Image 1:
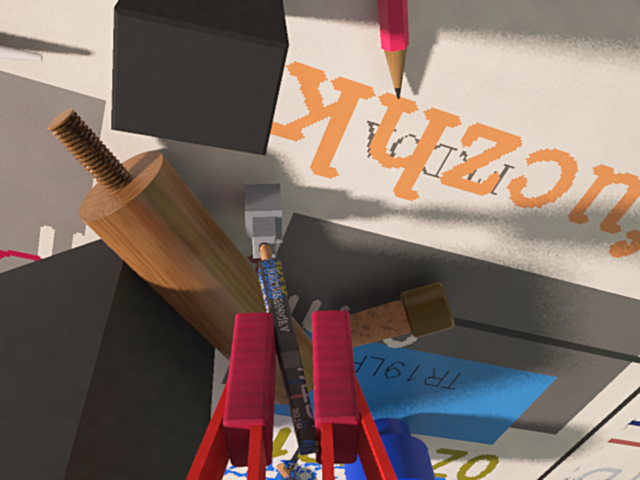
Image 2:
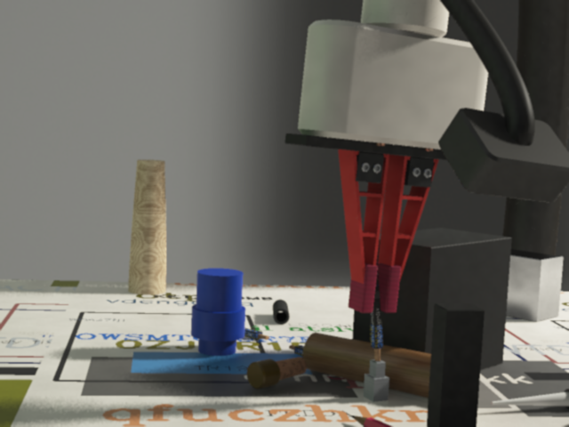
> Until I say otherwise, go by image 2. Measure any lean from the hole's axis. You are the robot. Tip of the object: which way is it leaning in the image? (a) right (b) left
a
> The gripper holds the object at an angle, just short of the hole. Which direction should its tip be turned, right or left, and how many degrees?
Left, 6 degrees
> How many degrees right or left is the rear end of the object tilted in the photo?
6° left.
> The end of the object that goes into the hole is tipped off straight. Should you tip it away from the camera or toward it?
toward
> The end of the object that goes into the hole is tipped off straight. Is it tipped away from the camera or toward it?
away
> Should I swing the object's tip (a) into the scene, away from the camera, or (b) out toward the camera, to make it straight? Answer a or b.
b
